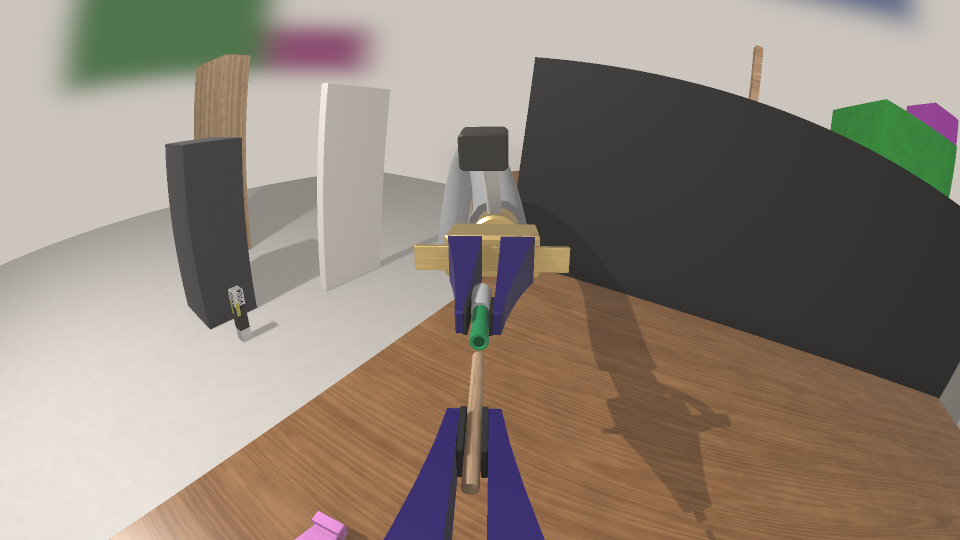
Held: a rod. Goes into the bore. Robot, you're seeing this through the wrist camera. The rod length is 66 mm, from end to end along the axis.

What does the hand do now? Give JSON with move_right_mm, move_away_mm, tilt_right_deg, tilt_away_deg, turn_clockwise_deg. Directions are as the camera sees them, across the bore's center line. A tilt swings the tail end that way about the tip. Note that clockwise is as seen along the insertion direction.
{"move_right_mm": 0.0, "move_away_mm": 0.0, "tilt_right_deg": 0, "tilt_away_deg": 0, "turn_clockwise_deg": 0}
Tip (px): (478, 356)
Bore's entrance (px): (479, 342)
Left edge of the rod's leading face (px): (472, 356)
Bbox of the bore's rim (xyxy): [473, 337, 484, 347]
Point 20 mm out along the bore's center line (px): (477, 367)
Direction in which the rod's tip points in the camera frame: [0.03, -0.30, 0.95]
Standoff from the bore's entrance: 12 mm
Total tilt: 0.0°
